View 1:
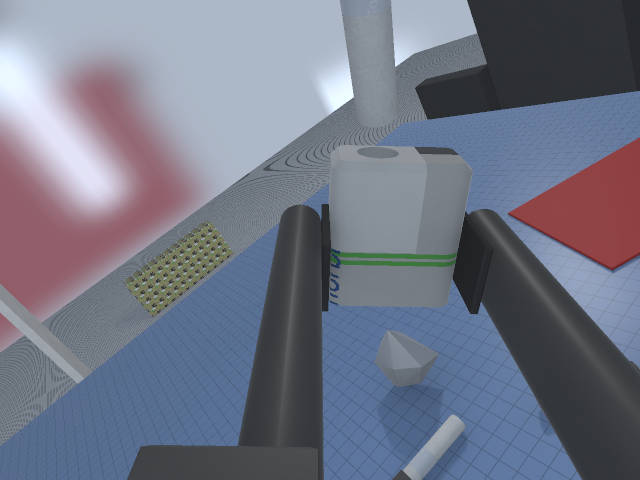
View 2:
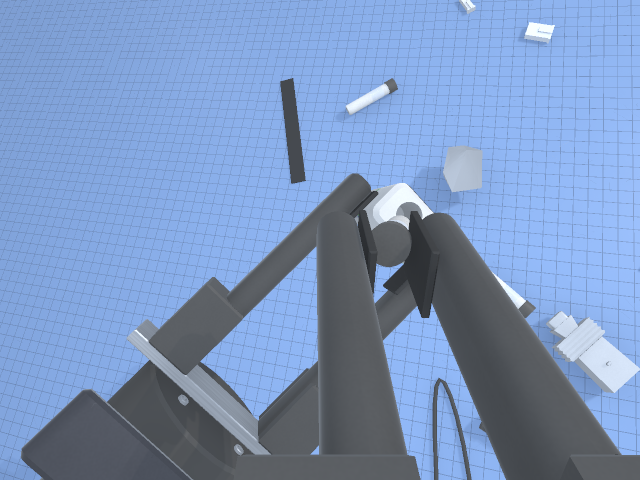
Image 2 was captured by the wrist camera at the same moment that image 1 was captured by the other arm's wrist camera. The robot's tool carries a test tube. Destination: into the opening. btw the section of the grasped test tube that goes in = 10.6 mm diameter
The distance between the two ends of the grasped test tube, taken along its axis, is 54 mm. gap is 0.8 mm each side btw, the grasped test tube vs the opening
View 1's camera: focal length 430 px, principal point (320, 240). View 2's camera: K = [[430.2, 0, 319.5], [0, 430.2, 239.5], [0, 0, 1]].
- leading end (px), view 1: (377, 117)
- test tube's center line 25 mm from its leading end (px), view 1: (366, 15)
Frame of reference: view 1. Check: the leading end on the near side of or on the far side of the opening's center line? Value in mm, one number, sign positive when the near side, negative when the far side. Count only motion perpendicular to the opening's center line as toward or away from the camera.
+9.9
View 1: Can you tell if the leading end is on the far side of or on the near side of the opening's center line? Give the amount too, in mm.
near side, 9.9 mm
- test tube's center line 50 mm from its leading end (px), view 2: (389, 243)
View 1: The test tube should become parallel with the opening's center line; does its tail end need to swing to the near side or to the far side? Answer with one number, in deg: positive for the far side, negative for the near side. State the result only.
+20
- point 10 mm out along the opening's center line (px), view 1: (380, 117)
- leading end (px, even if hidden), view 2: (399, 228)
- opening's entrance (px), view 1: (377, 152)
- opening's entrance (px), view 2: (409, 215)
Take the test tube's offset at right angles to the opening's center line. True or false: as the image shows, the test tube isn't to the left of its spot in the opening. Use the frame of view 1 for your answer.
False
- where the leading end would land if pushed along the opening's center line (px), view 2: (390, 227)
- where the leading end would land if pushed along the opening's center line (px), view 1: (373, 161)
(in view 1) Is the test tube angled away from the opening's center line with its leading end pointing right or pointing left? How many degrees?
right, 9°
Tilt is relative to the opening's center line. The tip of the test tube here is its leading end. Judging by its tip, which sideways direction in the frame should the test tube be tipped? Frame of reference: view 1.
Left
